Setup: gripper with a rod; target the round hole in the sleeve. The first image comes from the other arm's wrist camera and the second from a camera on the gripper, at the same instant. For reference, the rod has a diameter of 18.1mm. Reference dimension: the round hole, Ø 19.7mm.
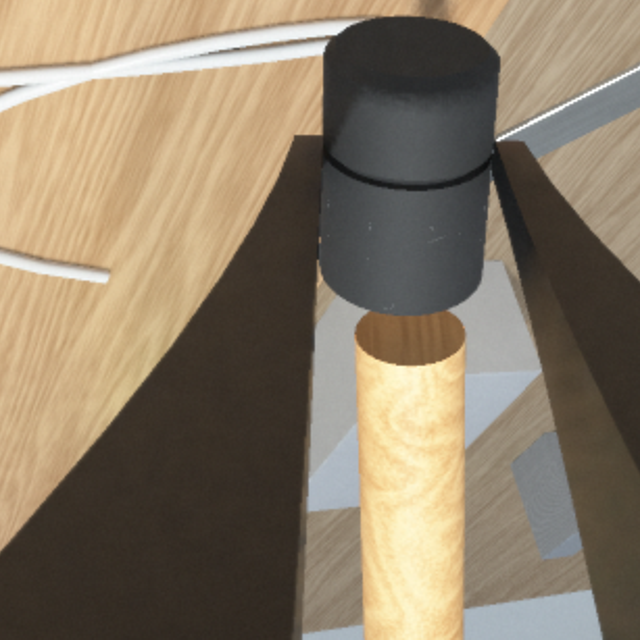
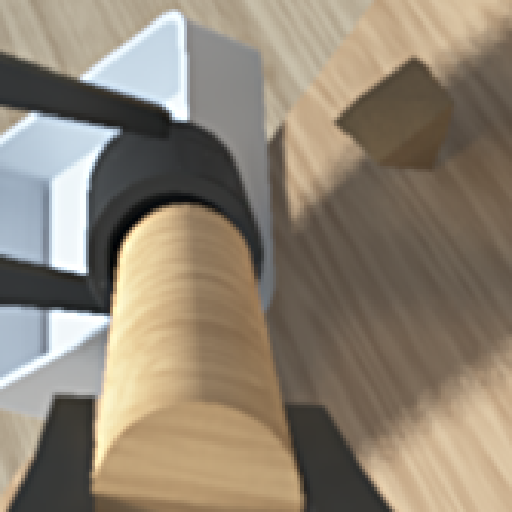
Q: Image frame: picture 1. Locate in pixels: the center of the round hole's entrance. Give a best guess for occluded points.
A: (400, 267)
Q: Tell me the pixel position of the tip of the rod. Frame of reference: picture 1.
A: (410, 332)
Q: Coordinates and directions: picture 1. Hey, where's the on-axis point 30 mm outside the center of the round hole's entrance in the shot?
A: (392, 417)
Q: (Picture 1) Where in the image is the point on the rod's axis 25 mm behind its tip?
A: (411, 457)
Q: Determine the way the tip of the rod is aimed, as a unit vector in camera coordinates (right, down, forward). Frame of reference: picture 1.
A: [-0.03, -0.94, -0.33]
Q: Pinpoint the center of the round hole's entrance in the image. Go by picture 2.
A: (173, 257)
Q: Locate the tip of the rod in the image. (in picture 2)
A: (185, 270)
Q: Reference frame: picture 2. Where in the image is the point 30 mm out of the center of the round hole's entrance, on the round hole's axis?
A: (183, 326)
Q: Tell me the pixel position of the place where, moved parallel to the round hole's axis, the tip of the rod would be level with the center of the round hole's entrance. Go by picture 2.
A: (180, 244)
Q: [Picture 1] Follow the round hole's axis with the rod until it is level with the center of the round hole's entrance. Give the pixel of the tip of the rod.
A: (413, 265)
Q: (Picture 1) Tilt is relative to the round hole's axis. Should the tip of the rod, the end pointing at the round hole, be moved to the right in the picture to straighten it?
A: Yes
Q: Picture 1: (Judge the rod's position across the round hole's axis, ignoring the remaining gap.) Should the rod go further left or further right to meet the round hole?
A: left
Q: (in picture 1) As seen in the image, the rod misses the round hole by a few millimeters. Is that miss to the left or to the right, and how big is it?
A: To the right, 2 mm
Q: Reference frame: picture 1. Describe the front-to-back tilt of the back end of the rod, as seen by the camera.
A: Leaning toward the camera
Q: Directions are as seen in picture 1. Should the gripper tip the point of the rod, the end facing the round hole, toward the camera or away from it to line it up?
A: Toward the camera
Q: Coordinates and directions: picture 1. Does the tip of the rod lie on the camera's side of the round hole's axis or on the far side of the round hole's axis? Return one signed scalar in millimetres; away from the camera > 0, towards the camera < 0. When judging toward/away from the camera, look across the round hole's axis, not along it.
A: 1
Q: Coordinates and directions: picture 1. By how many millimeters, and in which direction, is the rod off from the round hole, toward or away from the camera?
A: 1 mm away from the camera
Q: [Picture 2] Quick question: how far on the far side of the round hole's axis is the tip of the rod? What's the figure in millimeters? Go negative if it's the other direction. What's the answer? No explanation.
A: -2
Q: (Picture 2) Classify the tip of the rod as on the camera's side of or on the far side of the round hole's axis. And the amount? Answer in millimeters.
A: 2 mm to the camera's side
